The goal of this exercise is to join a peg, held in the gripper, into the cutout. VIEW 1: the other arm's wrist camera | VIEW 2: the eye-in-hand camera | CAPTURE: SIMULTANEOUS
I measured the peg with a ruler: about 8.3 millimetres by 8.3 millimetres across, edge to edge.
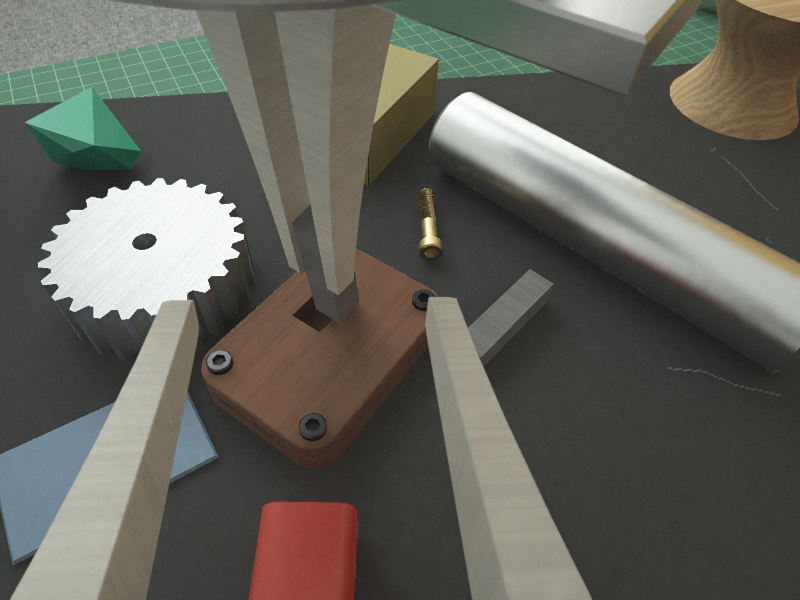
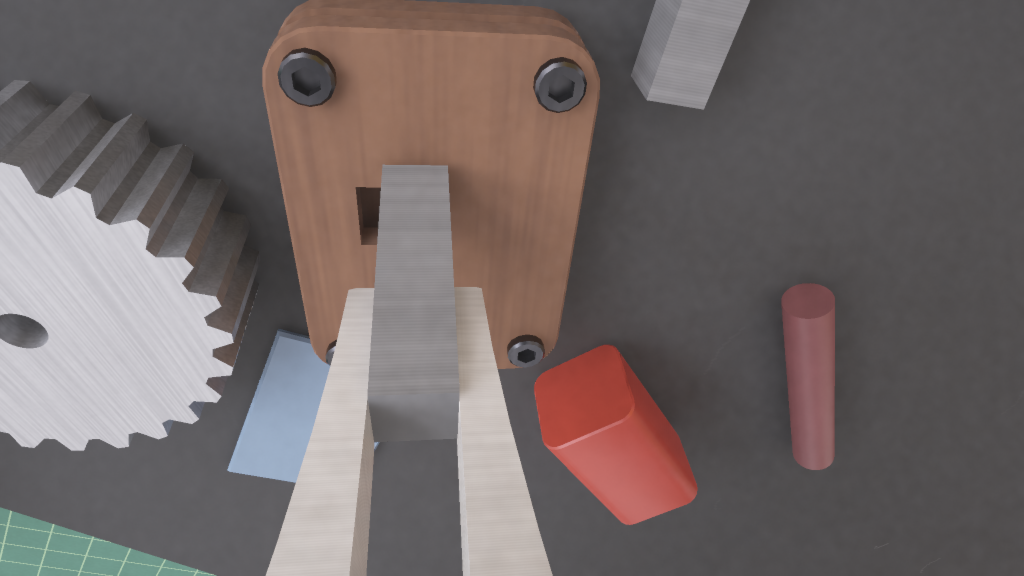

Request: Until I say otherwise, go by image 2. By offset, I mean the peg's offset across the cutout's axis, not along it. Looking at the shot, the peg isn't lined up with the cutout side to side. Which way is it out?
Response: Right
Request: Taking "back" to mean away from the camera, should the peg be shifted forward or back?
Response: back
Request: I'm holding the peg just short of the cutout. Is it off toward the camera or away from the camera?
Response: It's off toward the camera.
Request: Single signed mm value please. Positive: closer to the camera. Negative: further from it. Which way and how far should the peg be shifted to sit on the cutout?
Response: -4.9
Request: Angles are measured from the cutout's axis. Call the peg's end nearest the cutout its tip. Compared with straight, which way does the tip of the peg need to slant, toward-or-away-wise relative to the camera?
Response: Away from the camera
